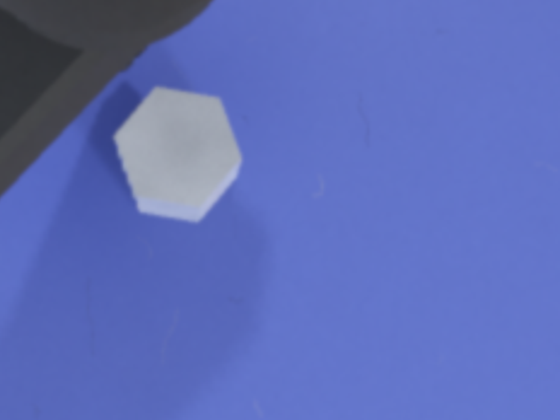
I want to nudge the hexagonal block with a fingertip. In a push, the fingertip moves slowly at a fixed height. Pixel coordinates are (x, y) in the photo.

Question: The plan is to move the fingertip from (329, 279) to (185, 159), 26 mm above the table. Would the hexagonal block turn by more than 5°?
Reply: No
